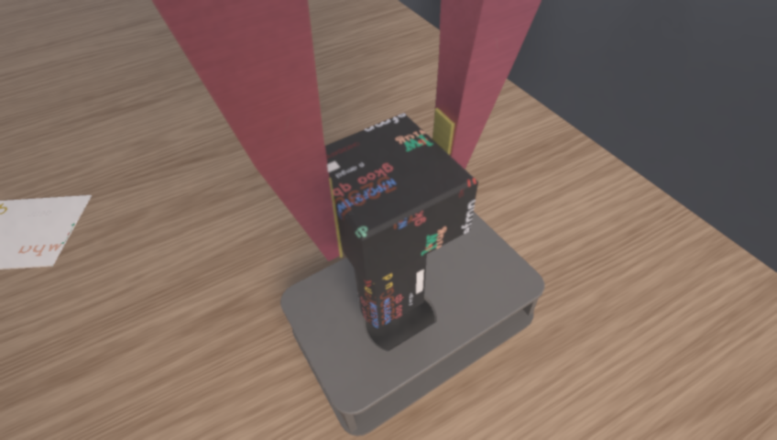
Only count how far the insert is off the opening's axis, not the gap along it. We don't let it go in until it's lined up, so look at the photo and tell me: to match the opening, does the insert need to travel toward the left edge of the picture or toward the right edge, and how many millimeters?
Toward the right edge, 2.9 mm

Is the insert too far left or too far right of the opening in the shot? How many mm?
Left, 2.9 mm

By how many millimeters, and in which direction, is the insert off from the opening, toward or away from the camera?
3.0 mm away from the camera
